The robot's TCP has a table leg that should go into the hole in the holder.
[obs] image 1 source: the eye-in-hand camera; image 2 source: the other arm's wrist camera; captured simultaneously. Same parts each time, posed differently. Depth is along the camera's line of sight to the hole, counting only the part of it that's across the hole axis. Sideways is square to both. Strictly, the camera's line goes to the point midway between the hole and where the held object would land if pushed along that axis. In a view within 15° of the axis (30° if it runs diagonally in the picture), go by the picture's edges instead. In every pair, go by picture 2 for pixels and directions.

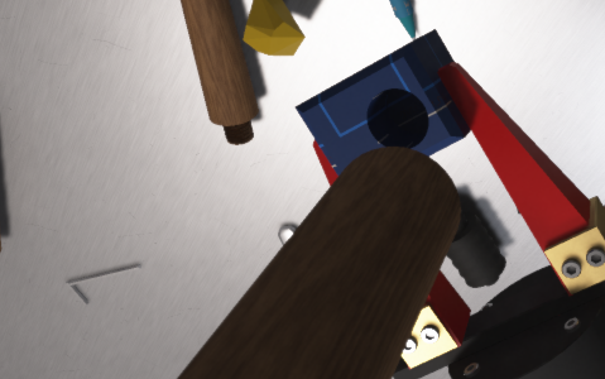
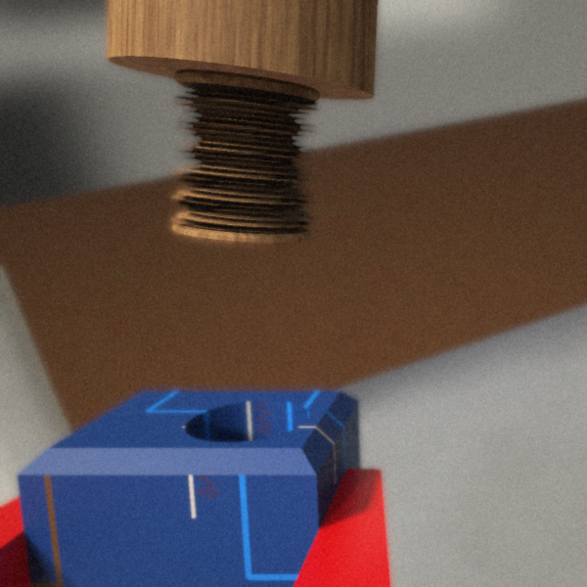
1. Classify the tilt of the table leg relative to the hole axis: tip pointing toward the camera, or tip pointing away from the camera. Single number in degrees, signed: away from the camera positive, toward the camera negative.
4
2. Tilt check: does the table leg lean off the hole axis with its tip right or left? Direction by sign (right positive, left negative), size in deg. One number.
-5
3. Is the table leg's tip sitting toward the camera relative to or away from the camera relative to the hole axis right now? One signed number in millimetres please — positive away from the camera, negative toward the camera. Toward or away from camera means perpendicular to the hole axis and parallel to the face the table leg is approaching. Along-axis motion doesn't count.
-14
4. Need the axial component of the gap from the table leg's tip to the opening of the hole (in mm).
27 mm

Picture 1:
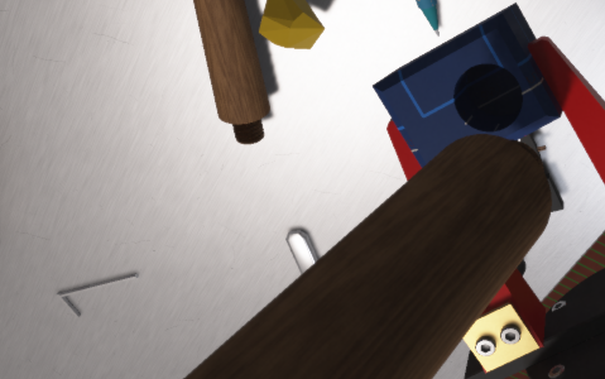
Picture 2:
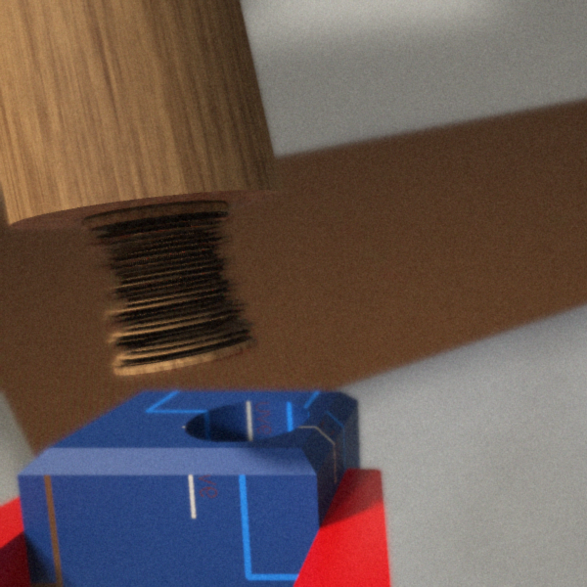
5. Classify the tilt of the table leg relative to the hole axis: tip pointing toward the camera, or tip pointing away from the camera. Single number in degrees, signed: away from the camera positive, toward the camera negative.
-6
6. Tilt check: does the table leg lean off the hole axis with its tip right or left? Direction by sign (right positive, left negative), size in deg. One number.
7
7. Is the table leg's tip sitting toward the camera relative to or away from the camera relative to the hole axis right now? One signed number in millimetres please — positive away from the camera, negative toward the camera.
-15
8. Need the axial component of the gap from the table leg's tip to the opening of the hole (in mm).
13 mm

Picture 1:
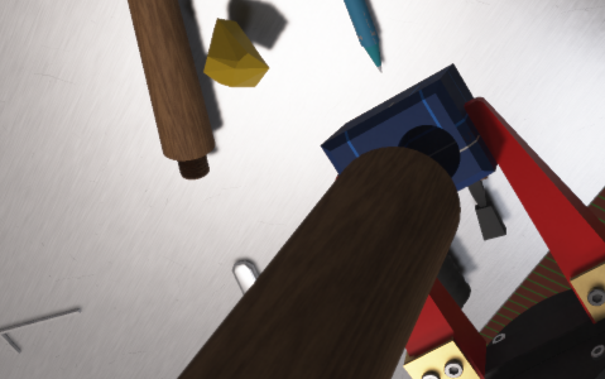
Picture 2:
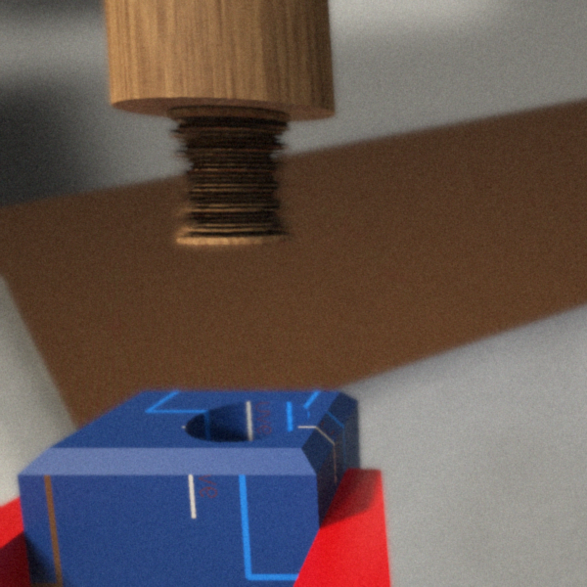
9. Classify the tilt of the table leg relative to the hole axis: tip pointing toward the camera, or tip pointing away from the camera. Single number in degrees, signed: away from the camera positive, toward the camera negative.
0
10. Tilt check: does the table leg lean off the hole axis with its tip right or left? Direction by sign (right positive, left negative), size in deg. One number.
0
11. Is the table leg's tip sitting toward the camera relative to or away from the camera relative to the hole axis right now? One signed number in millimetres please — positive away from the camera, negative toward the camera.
0
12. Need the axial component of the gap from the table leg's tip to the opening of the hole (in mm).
25 mm

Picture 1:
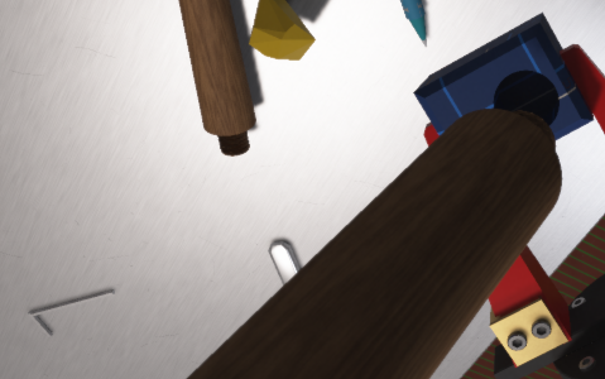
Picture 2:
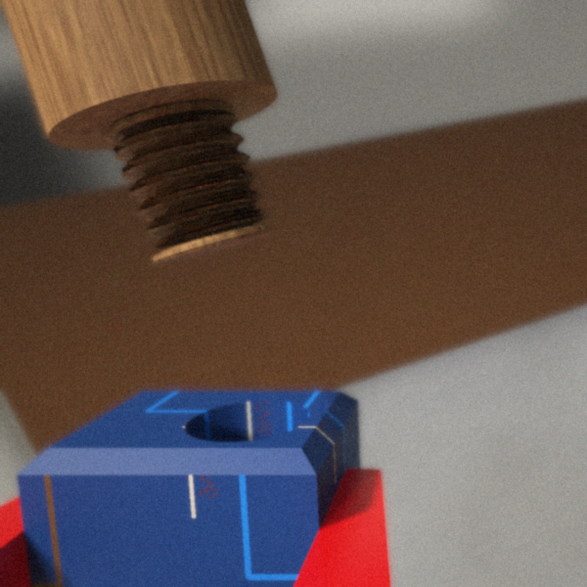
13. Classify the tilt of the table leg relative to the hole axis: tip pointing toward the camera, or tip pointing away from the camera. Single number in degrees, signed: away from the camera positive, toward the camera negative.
-7
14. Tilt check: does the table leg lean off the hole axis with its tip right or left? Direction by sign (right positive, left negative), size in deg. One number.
15
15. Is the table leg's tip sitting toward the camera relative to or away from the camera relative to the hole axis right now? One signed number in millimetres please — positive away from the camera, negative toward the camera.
-3
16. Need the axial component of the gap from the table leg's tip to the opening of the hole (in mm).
25 mm

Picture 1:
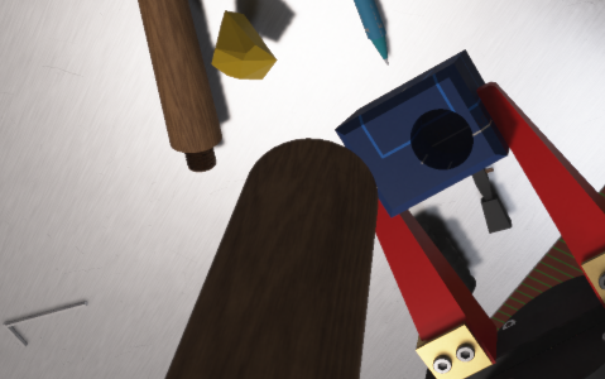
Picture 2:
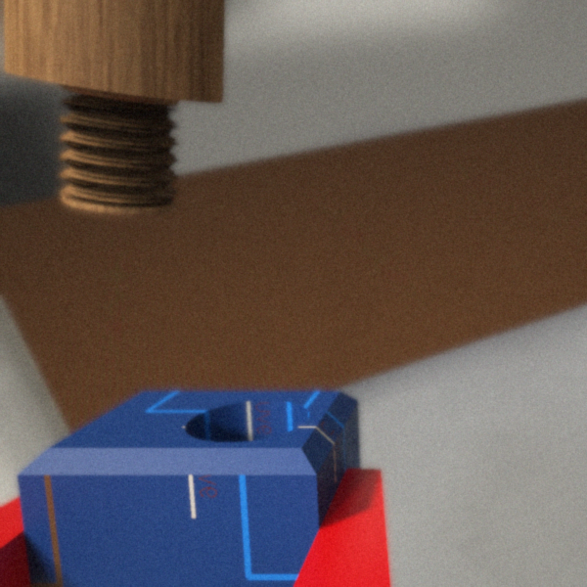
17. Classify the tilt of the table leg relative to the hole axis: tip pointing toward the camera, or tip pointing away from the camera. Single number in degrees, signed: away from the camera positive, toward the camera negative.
10
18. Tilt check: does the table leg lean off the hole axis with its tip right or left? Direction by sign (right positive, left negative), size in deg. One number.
-5
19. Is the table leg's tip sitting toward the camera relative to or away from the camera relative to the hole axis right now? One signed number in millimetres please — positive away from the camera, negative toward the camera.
19
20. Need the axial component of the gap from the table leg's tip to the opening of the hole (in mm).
30 mm
